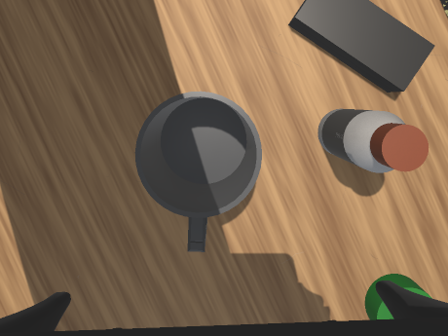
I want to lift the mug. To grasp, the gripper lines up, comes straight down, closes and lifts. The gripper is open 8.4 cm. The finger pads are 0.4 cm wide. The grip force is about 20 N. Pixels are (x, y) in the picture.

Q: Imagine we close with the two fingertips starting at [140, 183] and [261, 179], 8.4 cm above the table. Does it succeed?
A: Yes
